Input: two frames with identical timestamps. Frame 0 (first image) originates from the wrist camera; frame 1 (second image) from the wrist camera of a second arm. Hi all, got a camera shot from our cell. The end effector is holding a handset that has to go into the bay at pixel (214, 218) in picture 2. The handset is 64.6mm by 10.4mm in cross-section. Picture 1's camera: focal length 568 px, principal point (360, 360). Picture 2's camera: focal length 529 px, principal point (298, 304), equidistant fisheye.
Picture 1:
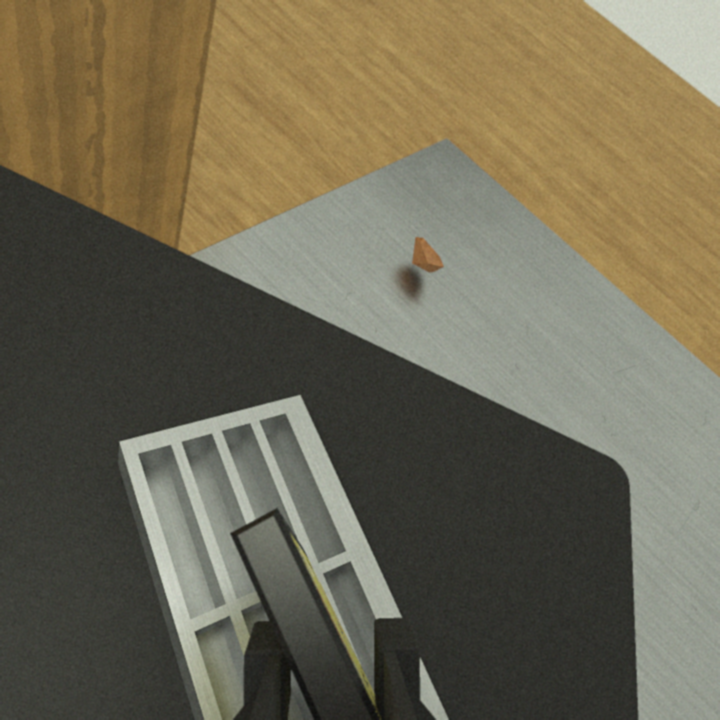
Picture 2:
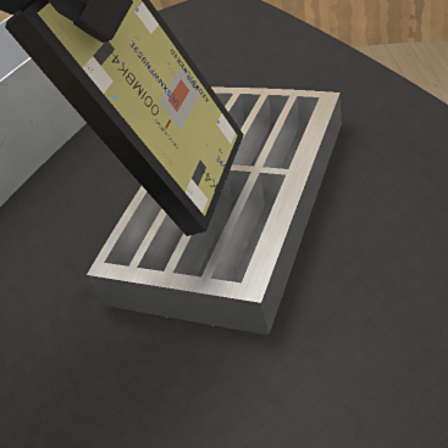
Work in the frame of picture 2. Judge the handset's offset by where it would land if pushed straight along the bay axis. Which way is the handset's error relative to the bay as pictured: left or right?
Right
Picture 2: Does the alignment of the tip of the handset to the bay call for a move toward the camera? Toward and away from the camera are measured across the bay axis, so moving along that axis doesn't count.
Yes
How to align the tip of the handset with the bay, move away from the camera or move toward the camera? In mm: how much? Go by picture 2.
Toward, 10 mm
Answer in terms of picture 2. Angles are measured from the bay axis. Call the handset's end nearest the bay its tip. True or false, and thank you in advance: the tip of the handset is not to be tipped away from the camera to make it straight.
False
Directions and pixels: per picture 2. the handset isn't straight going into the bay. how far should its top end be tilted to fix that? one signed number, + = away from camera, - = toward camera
-9°
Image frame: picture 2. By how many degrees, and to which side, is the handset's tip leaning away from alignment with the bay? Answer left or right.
20 degrees, right
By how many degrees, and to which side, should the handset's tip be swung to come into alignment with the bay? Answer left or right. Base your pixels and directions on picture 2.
20 degrees, left
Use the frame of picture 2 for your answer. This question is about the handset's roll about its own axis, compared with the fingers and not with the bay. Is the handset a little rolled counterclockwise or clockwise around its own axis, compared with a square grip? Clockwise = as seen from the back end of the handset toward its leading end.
Counterclockwise
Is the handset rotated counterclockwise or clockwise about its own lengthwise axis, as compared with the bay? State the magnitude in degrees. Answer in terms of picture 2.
Counterclockwise, 4°
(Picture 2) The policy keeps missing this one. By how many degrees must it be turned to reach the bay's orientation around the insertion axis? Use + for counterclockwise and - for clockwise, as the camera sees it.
-4°
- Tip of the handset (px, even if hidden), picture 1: (330, 636)
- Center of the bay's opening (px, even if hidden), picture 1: (333, 672)
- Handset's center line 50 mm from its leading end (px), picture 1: (330, 649)
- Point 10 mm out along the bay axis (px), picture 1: (342, 669)
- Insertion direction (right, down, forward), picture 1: [-0.35, 0.53, 0.77]
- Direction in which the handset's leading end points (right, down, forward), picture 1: [-0.04, 0.38, 0.92]
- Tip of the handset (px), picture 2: (218, 183)
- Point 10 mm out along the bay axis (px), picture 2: (210, 201)
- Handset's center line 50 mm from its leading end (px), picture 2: (154, 99)
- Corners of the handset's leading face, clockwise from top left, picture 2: (229, 143), (242, 139), (206, 231), (191, 235)
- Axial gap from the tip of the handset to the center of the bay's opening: 11 mm
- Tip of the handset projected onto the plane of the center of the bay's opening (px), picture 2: (223, 201)
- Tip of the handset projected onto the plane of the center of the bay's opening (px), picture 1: (321, 641)
